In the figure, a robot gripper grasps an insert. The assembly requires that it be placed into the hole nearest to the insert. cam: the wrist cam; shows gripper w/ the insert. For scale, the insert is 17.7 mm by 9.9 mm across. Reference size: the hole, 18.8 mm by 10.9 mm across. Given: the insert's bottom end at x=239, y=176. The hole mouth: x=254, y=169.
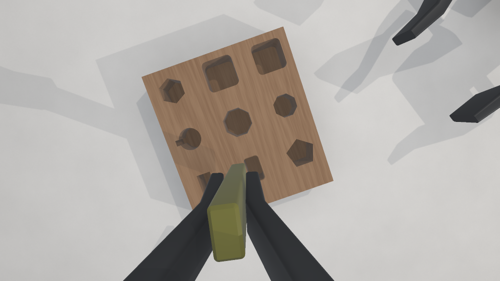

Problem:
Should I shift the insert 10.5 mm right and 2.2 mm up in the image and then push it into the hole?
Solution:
Not yet. Swing the insert's rear end 2.9° down in the image, pivoting on its leading end. Roll it 11.6° counterclockwise, as seen from its rear end. Then make that move, and push it straight in.
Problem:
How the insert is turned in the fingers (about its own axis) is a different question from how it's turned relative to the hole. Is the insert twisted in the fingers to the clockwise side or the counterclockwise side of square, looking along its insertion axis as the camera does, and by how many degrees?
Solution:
the counterclockwise side, 5.7 degrees
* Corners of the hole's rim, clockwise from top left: x=243, y=159, x=256, y=155, x=265, y=178, x=251, y=183
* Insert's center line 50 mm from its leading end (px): x=235, y=194
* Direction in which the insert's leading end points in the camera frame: [0.00, -0.04, 1.00]
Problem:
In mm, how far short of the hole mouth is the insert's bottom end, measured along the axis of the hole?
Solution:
Unclear when looking along the axis: roughly 2 to 22 mm. A side view would settle it.
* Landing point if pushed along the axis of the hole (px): x=240, y=172
